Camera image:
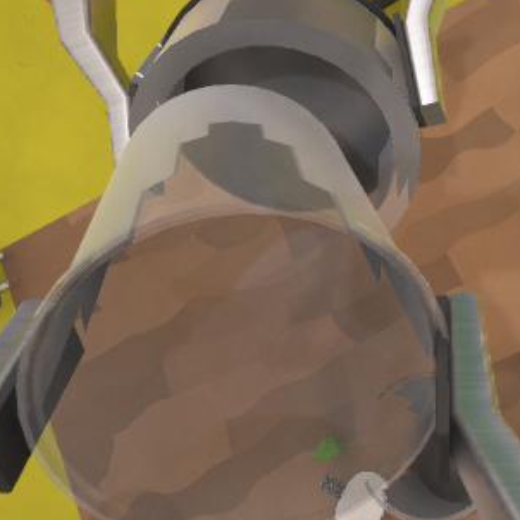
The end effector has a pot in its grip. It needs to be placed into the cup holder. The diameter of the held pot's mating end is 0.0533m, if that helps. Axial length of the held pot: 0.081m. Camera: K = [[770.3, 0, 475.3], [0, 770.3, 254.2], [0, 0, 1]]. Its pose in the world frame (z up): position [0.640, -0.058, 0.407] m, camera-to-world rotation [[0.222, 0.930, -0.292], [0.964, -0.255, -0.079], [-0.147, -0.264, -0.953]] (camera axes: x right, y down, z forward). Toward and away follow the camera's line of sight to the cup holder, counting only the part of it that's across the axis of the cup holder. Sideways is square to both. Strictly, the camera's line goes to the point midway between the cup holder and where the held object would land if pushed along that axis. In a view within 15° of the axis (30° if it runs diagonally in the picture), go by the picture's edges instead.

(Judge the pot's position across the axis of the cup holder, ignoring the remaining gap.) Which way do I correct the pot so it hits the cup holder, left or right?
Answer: right

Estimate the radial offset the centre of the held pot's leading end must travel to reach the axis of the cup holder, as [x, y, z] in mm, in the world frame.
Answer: [1.2, 7.2, -1.5]

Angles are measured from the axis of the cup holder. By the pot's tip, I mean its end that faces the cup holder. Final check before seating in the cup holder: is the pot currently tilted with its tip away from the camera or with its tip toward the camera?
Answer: It is tilted with its tip 12° away from the camera.

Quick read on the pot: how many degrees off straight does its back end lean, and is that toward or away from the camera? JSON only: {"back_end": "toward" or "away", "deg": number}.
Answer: {"back_end": "toward", "deg": 12}

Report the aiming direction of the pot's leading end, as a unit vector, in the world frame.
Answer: [-0.72, -0.23, -0.65]

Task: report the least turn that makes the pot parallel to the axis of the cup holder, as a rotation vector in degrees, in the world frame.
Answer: [8, 5, -11]
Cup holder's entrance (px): (278, 158)
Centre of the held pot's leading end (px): (237, 194)
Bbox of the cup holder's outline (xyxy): [156, 46, 394, 252]
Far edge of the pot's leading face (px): (214, 289)
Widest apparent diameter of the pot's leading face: 232 px
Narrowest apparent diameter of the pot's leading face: 206 px
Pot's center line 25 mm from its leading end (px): (241, 238)
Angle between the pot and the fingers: 18°
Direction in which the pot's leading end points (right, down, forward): [-0.29, -0.44, 0.85]
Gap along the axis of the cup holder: 17.6 mm
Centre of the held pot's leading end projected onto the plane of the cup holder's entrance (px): (248, 159)
